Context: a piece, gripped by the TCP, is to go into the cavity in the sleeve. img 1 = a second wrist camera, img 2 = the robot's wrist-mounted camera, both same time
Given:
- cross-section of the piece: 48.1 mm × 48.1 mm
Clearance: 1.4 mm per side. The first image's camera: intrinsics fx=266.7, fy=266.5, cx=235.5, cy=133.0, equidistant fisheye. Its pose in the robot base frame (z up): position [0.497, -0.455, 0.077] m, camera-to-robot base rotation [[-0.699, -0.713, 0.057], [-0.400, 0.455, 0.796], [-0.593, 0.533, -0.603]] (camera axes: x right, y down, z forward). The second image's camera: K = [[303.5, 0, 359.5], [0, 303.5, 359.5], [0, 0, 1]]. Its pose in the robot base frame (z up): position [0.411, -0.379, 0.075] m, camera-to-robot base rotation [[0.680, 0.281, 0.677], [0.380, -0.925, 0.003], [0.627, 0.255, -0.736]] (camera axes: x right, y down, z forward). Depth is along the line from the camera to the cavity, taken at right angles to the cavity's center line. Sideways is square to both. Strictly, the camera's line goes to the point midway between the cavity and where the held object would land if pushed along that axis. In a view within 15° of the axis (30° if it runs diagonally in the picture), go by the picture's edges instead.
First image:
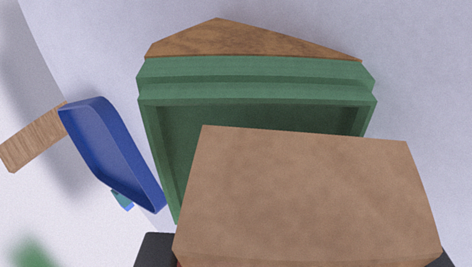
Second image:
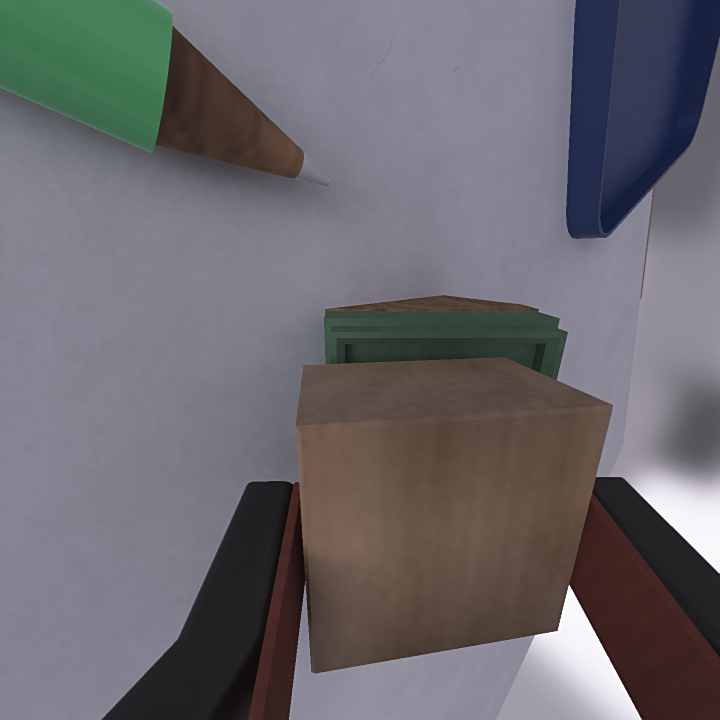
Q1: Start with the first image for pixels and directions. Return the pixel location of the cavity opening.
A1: (255, 179)
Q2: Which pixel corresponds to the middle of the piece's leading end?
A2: (293, 191)
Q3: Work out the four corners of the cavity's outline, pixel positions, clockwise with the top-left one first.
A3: (153, 111), (362, 112), (316, 217), (182, 220)
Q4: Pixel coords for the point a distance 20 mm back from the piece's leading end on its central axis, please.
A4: (294, 257)
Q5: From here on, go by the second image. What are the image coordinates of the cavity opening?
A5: (439, 435)
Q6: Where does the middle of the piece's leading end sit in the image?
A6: (403, 450)
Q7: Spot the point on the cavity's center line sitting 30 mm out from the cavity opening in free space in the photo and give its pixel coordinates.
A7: (484, 529)
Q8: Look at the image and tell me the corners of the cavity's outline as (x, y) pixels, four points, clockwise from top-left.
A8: (344, 346), (551, 345), (515, 508), (346, 510)
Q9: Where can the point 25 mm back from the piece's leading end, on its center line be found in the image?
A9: (442, 528)
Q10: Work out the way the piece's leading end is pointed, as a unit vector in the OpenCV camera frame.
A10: [-0.14, -0.27, 0.95]
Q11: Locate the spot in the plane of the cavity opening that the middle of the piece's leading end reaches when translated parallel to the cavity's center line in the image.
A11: (400, 438)
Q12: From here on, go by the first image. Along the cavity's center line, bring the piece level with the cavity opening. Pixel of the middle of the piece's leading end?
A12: (290, 176)
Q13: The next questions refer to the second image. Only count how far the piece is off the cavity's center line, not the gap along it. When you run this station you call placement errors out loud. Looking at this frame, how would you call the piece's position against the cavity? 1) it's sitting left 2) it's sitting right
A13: 1
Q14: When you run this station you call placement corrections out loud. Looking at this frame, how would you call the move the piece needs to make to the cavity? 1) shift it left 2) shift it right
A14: 2
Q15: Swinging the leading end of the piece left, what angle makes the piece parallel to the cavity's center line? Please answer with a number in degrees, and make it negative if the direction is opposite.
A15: -7
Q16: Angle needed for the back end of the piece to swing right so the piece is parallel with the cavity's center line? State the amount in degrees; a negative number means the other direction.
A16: -7
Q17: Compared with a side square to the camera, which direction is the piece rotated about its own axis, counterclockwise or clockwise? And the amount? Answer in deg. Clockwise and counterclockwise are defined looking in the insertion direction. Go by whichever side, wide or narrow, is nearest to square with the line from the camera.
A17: Clockwise, 25°
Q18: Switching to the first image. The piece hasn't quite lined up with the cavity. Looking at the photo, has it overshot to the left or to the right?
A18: It has overshot to the right.
